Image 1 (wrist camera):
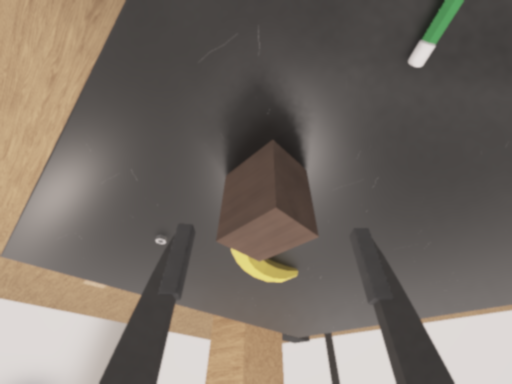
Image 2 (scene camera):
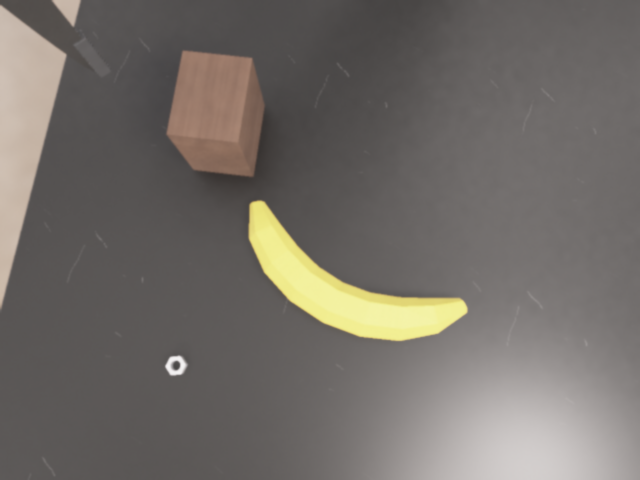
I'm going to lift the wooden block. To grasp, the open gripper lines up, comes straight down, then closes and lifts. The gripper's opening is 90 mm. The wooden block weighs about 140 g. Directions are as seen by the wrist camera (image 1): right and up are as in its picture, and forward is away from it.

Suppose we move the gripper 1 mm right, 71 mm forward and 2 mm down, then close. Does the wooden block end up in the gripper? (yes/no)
yes

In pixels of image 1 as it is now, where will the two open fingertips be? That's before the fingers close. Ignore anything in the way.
(216, 218) and (319, 220)

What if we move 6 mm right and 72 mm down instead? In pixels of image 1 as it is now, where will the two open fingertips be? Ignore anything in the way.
(204, 352) and (360, 356)

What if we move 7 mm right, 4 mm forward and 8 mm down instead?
(208, 240) and (360, 243)
